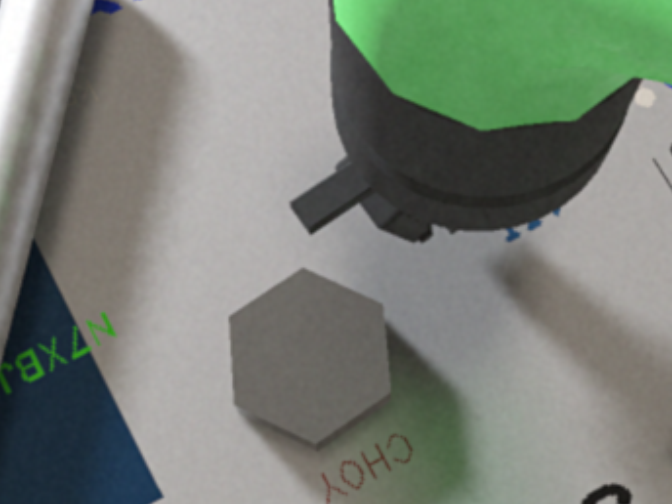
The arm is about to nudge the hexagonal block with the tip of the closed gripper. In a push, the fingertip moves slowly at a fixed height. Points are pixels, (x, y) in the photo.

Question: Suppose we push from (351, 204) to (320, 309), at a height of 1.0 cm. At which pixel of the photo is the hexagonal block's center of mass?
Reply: (310, 359)

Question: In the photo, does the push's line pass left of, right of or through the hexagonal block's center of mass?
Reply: Through it

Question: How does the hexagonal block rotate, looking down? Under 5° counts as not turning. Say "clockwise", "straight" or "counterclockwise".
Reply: straight
